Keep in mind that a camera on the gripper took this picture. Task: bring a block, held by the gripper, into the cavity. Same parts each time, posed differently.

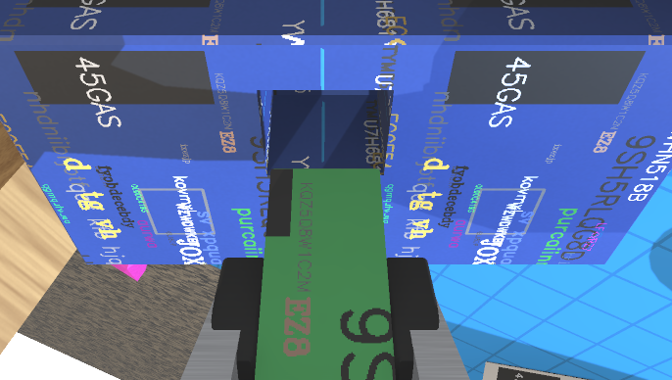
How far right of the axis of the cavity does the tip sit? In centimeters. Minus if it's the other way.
0.0
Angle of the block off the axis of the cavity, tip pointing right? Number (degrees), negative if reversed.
0
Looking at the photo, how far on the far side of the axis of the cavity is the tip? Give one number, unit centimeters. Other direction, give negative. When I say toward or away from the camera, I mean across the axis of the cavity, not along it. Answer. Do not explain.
0.0
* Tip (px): (325, 196)

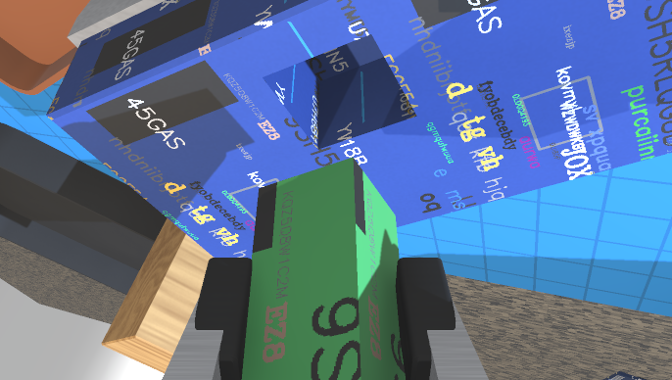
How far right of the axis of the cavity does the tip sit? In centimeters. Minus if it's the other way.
-0.2
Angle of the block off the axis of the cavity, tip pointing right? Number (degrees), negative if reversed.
-1
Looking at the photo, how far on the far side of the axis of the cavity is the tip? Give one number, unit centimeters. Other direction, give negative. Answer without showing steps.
-0.1
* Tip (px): (328, 198)

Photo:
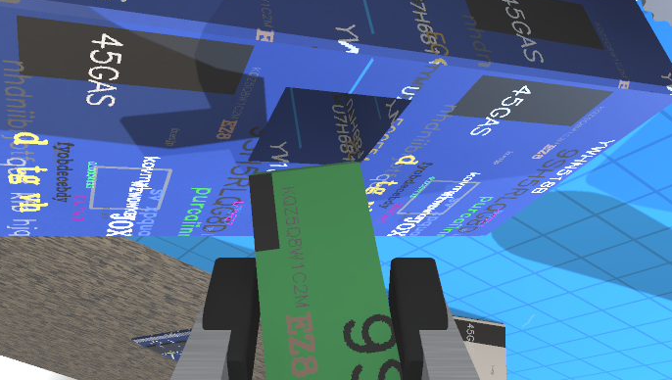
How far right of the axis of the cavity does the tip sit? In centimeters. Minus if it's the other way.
-0.5
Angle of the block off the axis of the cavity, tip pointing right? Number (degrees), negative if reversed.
1
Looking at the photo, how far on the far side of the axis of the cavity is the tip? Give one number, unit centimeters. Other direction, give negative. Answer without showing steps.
-0.3
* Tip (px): (304, 190)

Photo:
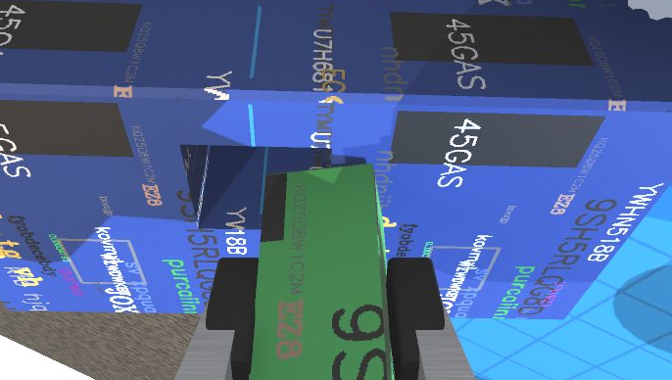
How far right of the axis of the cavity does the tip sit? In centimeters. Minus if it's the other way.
1.1
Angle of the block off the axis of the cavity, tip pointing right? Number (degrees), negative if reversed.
0
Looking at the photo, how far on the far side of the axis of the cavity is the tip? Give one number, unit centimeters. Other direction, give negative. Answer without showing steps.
0.0
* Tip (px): (327, 196)

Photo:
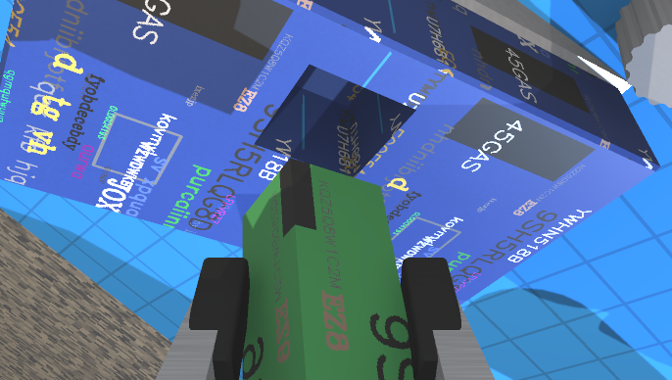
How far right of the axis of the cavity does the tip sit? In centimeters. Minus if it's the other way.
-0.4
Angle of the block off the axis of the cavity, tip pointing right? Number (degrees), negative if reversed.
-4
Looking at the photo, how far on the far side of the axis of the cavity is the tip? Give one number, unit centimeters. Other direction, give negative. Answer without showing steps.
-0.3
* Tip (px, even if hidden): (310, 197)

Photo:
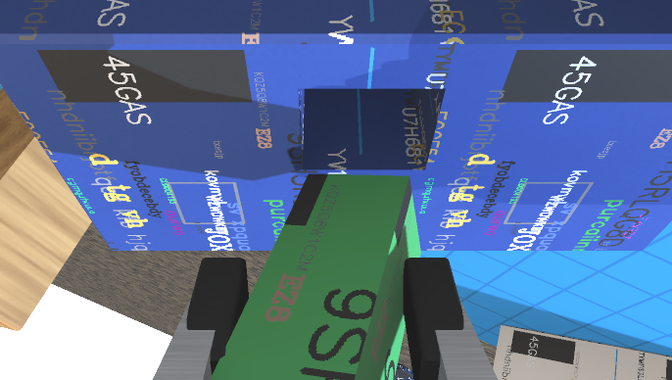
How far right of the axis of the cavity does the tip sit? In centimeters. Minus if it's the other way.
-0.1
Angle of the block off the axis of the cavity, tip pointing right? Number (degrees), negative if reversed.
15
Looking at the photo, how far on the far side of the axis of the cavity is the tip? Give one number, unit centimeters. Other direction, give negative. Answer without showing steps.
0.6
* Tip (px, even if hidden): (367, 210)

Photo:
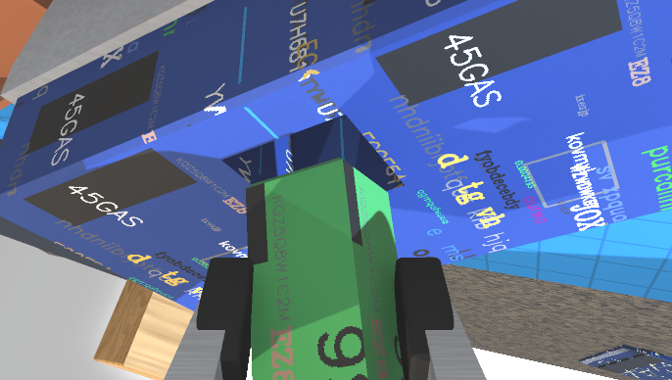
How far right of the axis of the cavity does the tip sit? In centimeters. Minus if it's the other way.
0.0
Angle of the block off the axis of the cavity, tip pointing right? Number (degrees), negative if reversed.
-4
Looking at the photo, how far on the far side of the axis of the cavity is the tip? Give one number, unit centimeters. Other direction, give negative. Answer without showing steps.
-0.3
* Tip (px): (319, 185)

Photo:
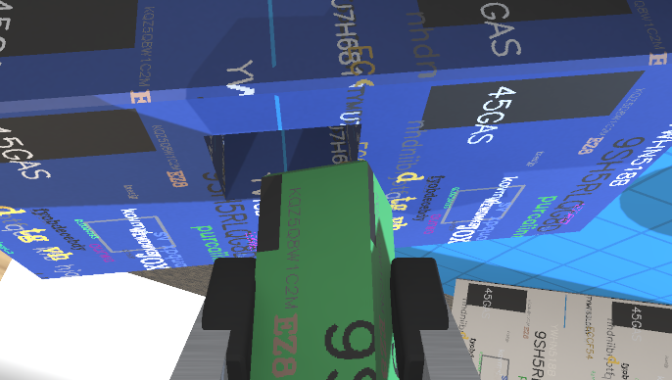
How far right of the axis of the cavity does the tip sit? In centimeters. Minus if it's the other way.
0.6
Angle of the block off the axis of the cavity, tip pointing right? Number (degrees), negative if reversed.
6
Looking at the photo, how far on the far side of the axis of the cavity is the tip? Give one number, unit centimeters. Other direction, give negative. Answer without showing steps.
0.2
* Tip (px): (329, 188)
